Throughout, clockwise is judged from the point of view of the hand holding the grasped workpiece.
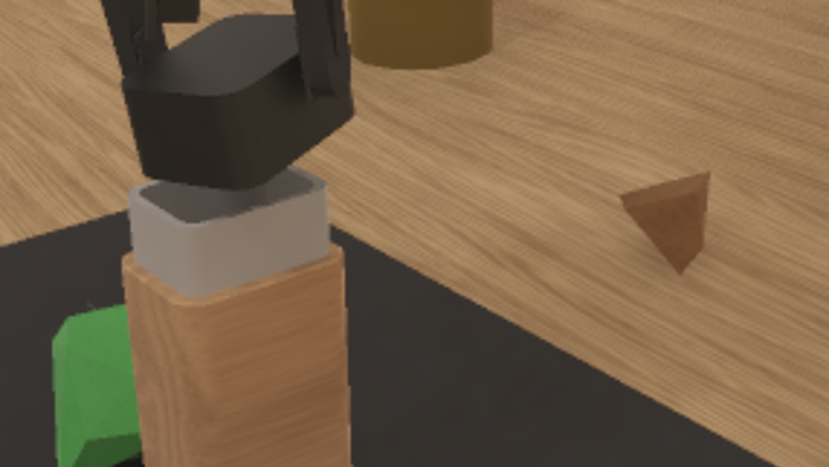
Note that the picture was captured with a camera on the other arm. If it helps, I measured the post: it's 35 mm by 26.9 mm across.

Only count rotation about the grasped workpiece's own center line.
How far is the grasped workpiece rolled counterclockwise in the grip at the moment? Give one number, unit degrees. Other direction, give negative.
-13
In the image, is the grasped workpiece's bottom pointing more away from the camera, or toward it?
Away
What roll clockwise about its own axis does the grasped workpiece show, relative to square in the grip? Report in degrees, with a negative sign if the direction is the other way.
13
